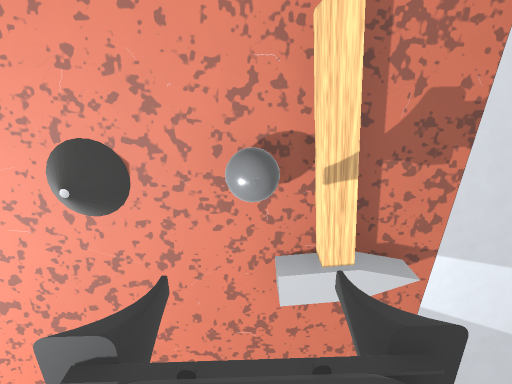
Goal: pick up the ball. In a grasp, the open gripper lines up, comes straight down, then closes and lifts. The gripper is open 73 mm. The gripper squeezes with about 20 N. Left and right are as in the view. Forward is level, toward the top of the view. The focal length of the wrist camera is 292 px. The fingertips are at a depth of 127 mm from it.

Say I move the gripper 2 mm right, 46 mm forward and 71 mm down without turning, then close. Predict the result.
A finger catches its edge, and pushes it aside.

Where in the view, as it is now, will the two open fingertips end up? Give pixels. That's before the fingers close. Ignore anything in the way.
[193, 146] and [313, 144]

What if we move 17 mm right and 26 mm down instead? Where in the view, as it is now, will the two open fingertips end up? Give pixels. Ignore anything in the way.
[215, 252] and [355, 248]

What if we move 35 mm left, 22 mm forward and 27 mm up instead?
[29, 283] and [258, 276]
